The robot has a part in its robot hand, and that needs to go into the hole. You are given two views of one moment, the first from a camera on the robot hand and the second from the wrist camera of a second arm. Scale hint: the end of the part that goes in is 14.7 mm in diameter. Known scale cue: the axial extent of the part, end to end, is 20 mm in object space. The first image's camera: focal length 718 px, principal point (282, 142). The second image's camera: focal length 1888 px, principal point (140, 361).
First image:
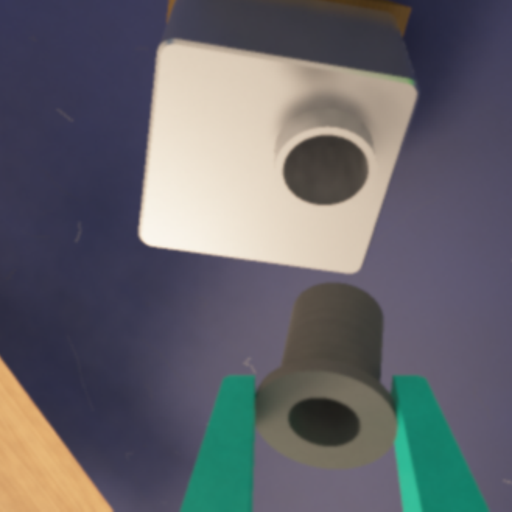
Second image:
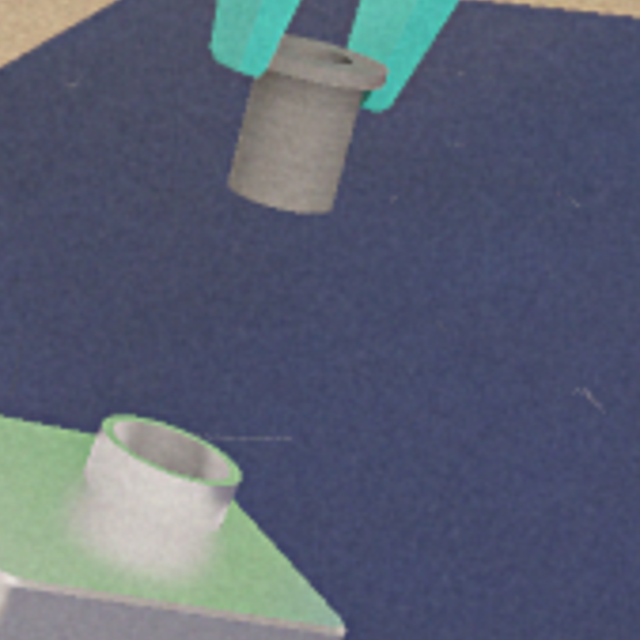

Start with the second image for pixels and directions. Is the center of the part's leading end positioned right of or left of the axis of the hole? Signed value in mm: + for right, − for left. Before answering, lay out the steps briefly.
Leading end at (279, 195), hole at (171, 450)
Gap along the axis ≈ 40.3 mm
Pushed straight in, it lands at (173, 451)
Its miss has a component of 2.0 px right
Scale that way ≈ 6.97 px/mm
Offset = 2.0 / 6.97 = 0.3 mm
Final answer: 0.3

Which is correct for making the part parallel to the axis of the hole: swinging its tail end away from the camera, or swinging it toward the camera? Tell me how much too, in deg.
away, 5°

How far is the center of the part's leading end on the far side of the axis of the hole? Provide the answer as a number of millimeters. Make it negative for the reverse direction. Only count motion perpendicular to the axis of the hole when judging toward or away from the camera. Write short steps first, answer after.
The second image: leading end at (279, 195), hole at (171, 450)
The first image: leading end at (337, 317), hole at (325, 171)
Let g be the gap along the axis, d the offset away from the second image's camera, and s the offset to the right in the second image
s ≈ 0.3 mm
In the second image it looks 38.3 mm out along the axis: 0.95 g + 0.31 d = 38.3
In the first image it looks -0.1 mm across the axis (right is positive): 0.75 d + 0.66 s = -0.1
Solving: g = 40.4 mm, d = -0.4 mm
Final answer: -0.4

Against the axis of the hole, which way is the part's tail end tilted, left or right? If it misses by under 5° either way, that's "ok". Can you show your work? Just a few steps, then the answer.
Leading end at (279, 195)
20 mm back along its center line: (316, 54)
If it were straight, that would be at (336, 59)
The difference has a component of 20.3 px left
At about 7.45 px/mm, that's 20.3 / 7.45 = 2.7 mm
Its tail end leans asin(2.7 / 20) = 8° that way, so its leading end points right
Final answer: left
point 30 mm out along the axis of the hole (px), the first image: (334, 270)
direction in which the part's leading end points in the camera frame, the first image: [0.16, -0.50, 0.85]
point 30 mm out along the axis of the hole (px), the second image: (250, 261)
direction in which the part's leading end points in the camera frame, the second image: [-0.22, 0.91, 0.34]
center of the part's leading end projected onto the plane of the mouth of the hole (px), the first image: (325, 173)

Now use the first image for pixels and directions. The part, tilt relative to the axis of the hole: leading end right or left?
right

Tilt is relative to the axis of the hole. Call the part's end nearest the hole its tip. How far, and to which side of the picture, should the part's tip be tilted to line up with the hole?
9° to the left
